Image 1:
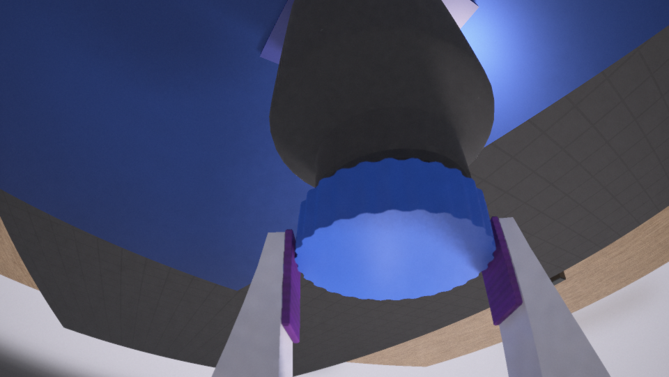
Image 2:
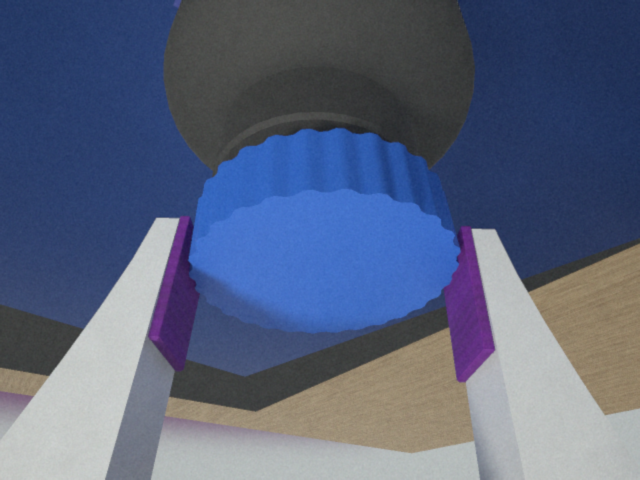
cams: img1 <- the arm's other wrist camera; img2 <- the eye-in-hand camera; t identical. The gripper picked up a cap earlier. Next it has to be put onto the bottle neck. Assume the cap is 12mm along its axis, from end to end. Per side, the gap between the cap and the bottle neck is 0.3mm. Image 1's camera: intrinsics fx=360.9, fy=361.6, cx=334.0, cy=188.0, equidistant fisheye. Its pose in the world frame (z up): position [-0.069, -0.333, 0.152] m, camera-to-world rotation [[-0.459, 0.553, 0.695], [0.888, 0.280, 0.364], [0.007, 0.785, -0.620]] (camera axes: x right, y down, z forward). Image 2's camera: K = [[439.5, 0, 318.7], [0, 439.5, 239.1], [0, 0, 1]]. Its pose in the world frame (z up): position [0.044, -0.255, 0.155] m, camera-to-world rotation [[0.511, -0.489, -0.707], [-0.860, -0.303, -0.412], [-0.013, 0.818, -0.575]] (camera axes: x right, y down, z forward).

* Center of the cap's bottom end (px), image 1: (393, 221)
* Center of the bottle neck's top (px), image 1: (395, 202)
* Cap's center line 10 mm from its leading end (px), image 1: (395, 259)
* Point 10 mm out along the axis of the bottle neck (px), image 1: (399, 237)
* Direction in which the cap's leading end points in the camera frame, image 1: [0.04, -0.79, 0.61]
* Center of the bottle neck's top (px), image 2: (316, 199)
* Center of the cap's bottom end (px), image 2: (322, 223)
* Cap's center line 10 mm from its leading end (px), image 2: (324, 269)
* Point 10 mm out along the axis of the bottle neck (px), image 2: (315, 242)
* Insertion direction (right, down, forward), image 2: [0.01, -0.82, 0.57]
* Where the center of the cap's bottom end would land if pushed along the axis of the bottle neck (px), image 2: (322, 200)
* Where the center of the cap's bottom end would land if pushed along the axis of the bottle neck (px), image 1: (390, 202)

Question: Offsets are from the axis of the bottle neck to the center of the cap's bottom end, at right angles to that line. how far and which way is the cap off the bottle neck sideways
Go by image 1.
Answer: 1.0 mm left

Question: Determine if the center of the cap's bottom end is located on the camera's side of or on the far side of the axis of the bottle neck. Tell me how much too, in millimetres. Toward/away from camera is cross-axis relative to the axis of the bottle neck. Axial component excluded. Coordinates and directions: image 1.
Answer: 0.5 mm to the camera's side

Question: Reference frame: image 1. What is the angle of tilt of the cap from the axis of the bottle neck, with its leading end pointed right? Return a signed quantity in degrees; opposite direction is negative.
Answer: 3

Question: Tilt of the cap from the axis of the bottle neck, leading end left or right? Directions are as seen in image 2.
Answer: Left
